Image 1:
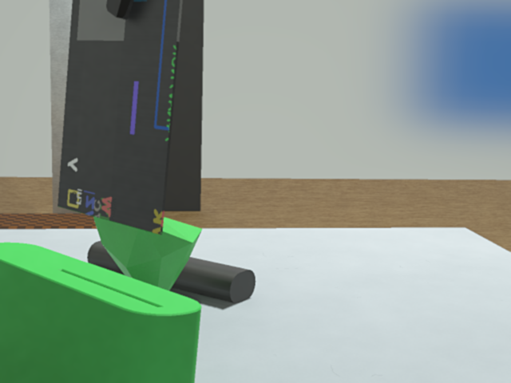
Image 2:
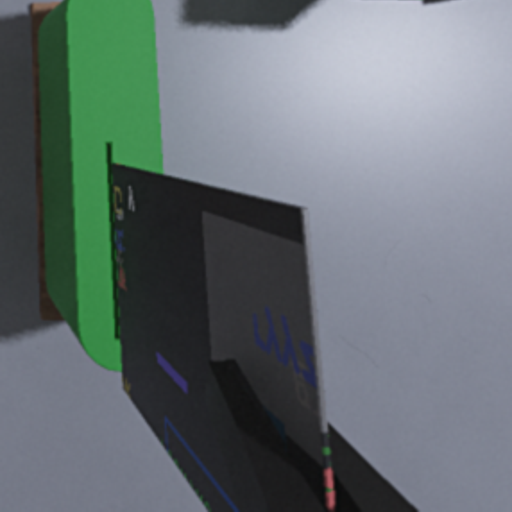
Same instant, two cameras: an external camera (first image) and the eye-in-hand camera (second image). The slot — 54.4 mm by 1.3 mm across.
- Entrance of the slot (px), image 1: (106, 286)
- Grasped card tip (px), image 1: (106, 219)
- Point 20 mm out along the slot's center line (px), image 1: (111, 225)
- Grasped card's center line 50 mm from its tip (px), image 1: (118, 58)
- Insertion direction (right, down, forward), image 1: [-0.10, 0.99, 0.10]
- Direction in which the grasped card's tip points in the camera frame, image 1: [-0.10, 0.99, 0.10]
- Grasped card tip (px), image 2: (118, 272)
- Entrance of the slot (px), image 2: (113, 239)
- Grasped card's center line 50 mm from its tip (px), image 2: (200, 340)
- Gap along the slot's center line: 22.8 mm
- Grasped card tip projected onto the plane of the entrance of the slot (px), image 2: (96, 253)
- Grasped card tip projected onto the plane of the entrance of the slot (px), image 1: (100, 290)
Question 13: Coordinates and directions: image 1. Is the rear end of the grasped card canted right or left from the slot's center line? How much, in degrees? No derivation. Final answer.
0 deg
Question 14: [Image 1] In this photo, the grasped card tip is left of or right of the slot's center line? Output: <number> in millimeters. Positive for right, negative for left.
-1.7
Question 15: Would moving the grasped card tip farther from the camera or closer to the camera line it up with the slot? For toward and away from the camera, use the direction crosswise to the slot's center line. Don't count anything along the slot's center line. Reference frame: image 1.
Farther
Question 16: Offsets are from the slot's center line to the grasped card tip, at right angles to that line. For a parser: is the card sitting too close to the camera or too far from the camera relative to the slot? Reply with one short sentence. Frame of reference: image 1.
It is too close to the camera.
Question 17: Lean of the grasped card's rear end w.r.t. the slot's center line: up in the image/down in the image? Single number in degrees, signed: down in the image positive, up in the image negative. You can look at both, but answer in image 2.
0
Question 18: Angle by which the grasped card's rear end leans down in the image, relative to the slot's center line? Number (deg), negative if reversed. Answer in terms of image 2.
0
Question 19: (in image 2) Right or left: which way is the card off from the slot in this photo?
It's off to the left.
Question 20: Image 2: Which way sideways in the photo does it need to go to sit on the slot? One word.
right
